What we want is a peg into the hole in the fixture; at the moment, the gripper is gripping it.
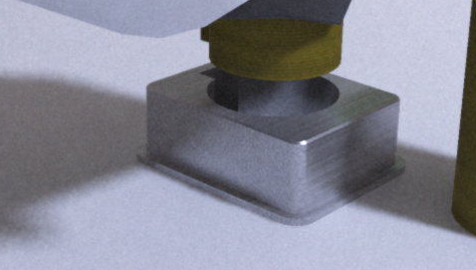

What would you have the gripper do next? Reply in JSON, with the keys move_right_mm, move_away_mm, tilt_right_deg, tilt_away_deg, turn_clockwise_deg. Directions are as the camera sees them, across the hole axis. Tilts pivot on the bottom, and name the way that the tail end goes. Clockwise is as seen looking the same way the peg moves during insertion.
{"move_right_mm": -0.1, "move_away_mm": -0.1, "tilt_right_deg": 0, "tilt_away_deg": 0, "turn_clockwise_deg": 0}
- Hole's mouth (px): [273, 90]
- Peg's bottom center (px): [275, 57]
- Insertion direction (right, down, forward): [-0.05, 0.93, 0.36]
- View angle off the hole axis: 68.5°
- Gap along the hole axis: 0.0069 m
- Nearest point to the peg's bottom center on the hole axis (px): [274, 57]
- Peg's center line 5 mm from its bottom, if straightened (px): [276, 32]
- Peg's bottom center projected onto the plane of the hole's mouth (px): [274, 90]
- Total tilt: 0.1°
